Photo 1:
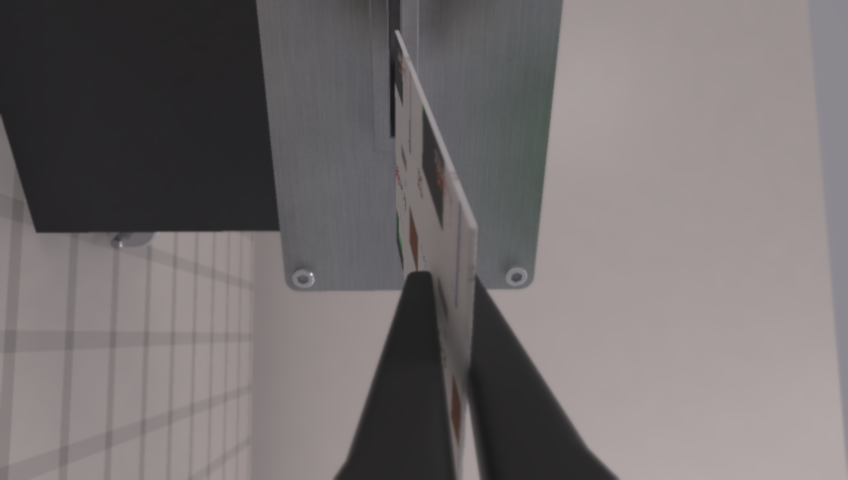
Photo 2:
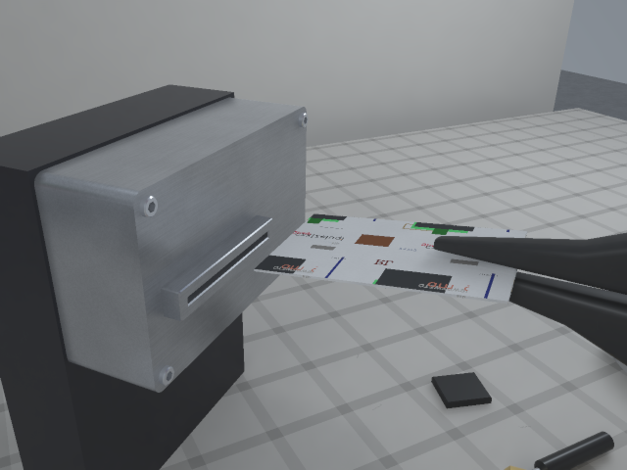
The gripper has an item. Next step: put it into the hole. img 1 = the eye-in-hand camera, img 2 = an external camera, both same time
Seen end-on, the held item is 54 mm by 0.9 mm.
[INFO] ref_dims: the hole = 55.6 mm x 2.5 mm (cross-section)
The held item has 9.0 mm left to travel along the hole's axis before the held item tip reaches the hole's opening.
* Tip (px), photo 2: (286, 239)
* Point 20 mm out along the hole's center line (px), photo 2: (282, 276)
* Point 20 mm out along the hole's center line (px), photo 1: (394, 49)
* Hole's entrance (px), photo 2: (232, 264)
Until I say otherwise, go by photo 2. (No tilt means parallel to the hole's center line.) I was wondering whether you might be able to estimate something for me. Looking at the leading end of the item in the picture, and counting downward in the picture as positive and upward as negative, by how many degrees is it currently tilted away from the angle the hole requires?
+6°
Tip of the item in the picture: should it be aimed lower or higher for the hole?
higher
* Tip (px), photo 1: (397, 143)
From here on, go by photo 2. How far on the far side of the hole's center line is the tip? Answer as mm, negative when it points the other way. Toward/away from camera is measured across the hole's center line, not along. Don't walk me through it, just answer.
22
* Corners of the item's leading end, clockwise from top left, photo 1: (394, 36), (398, 36), (399, 235), (396, 236)
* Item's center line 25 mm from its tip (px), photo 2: (346, 245)
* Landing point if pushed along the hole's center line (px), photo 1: (397, 129)
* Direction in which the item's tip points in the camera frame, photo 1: [-0.14, -0.52, 0.84]
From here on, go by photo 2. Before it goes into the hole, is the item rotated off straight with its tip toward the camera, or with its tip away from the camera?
It's rotated with its tip away from the camera.
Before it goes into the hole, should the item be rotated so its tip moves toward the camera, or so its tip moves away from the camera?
It should be rotated so its tip moves toward the camera.
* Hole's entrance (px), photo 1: (394, 24)
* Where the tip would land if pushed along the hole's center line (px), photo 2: (265, 235)
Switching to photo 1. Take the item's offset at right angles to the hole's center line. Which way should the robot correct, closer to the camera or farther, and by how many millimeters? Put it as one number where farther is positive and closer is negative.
-26 mm
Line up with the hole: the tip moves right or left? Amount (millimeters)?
1 mm left
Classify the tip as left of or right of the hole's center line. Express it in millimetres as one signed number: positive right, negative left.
1
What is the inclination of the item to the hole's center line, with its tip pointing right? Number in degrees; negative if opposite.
-6
